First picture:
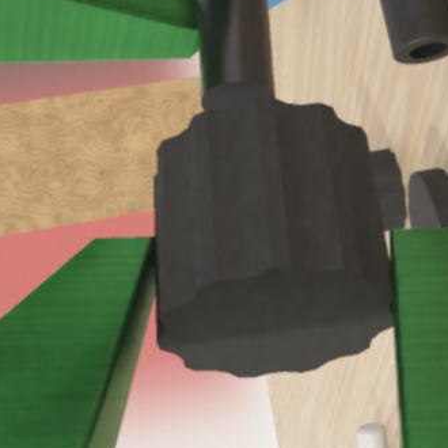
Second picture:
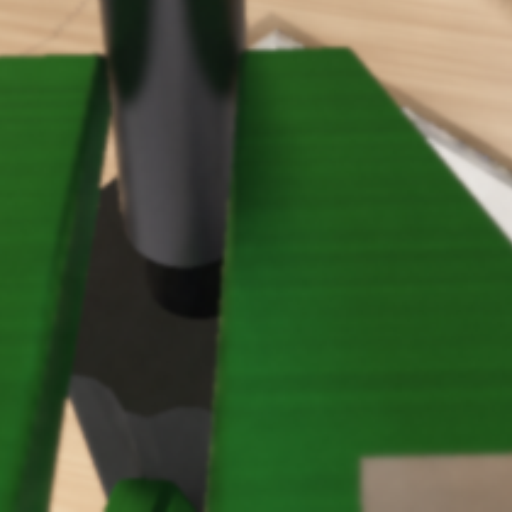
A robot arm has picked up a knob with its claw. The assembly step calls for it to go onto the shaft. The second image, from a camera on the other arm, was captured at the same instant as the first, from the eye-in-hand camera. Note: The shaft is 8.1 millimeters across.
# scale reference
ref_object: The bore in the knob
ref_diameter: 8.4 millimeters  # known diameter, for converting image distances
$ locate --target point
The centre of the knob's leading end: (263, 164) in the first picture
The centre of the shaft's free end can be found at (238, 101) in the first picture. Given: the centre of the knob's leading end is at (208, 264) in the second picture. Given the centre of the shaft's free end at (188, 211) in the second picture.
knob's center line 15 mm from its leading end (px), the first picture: (276, 294)
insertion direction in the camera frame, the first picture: [-0.12, -0.84, 0.53]
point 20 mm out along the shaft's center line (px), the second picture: (201, 395)
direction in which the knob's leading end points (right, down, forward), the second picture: [-0.12, -0.78, -0.62]
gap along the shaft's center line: 8.1 mm
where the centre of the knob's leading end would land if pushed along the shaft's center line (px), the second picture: (203, 185)
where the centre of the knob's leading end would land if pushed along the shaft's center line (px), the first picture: (258, 98)

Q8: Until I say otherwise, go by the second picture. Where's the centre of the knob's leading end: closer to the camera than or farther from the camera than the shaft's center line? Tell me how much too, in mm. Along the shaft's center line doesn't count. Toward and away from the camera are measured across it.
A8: farther, 1.9 mm

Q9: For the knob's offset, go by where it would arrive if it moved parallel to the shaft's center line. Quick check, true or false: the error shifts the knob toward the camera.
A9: False

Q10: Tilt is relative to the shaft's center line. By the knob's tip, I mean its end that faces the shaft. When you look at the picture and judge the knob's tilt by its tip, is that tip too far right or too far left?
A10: The tip is too far left.

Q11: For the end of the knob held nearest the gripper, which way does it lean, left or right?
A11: right

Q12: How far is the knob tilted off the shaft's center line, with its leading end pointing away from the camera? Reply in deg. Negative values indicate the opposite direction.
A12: 1

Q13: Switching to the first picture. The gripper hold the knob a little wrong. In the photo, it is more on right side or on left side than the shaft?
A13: Right side
